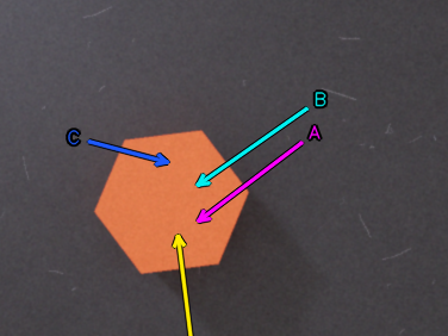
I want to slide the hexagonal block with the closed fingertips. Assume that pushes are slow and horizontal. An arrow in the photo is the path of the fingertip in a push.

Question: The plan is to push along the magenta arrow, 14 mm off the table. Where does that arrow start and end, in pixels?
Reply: From [301, 142] to [199, 220]

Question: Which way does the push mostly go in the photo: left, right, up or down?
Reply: left

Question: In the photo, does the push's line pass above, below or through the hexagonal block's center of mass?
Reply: Below it

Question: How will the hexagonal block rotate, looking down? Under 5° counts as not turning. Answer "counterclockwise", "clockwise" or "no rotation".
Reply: clockwise
